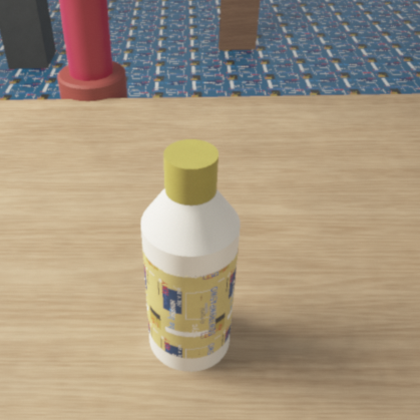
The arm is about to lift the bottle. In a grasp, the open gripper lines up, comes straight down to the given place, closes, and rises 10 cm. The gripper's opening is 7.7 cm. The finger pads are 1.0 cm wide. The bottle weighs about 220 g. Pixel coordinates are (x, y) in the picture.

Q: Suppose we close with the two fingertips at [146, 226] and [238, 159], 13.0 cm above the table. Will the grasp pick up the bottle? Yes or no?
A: Yes
